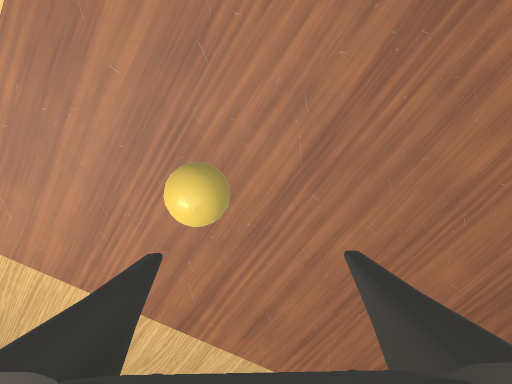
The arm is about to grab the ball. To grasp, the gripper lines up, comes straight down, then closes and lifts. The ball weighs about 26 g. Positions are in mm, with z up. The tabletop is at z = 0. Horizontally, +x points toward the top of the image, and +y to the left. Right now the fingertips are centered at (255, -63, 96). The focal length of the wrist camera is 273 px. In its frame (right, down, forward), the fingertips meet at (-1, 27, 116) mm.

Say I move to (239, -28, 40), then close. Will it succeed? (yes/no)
no
